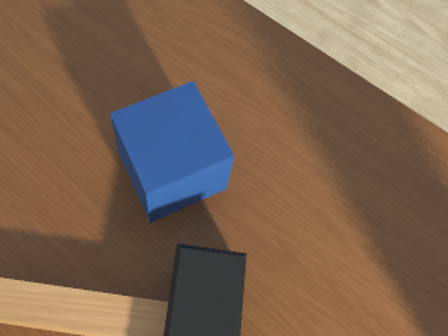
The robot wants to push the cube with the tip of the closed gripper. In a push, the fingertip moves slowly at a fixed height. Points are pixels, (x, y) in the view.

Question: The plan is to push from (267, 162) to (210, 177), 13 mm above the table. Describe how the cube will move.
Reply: It slides, and turns clockwise by about 5° (seen from above).
